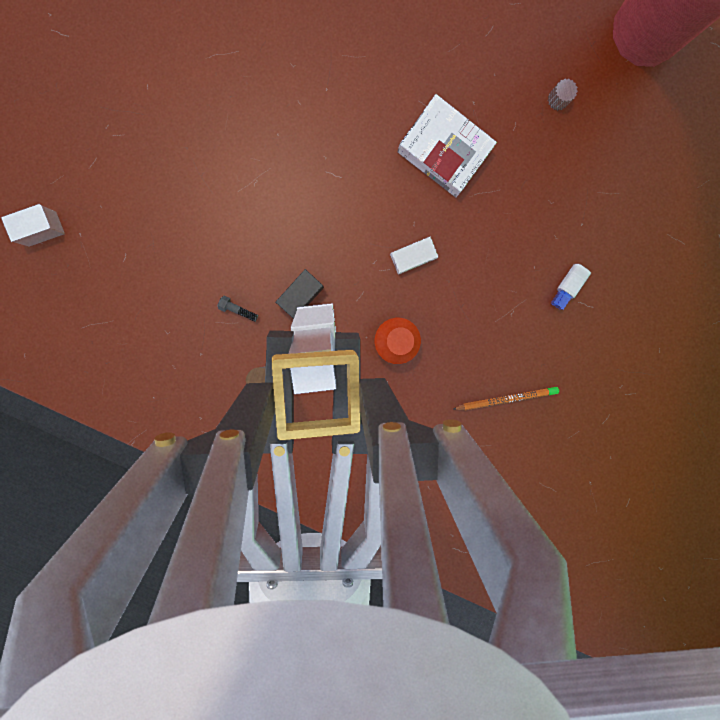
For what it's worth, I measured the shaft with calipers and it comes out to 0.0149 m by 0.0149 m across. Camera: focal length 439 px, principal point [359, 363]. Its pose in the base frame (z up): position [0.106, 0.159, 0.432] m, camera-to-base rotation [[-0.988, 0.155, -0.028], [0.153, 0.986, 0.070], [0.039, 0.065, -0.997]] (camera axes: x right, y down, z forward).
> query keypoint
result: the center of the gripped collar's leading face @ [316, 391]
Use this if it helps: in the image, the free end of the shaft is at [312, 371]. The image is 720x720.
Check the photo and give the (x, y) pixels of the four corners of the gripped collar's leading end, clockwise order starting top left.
[271, 354], [355, 349], [356, 424], [277, 432]
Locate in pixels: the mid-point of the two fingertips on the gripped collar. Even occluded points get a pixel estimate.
[317, 394]
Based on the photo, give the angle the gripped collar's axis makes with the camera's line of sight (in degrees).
20
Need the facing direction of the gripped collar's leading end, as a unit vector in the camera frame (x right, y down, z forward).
[-0.18, -0.28, 0.94]
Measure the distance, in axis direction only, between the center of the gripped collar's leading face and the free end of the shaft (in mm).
2
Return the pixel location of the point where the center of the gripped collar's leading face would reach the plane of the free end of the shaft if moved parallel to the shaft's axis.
[316, 388]
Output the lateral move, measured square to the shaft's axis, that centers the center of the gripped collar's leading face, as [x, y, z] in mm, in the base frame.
[0.2, -6.4, 1.5]
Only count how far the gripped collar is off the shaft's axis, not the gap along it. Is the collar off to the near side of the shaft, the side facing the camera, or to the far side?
far
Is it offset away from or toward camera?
Away
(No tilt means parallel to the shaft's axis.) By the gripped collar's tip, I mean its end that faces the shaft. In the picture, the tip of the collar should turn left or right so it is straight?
right
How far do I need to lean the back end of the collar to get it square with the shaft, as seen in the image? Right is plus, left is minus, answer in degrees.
-6°
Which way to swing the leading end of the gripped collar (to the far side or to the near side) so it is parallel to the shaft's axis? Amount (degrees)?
1 degree to the near side
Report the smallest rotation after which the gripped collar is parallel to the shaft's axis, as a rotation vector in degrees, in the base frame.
[0, 6, -1]
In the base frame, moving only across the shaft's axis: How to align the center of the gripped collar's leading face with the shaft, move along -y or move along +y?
-y
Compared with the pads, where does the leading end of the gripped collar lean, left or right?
left
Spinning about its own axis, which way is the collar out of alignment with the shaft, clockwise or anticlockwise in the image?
It's out clockwise.
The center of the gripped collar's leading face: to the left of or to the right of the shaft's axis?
right
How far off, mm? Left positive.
-2 mm
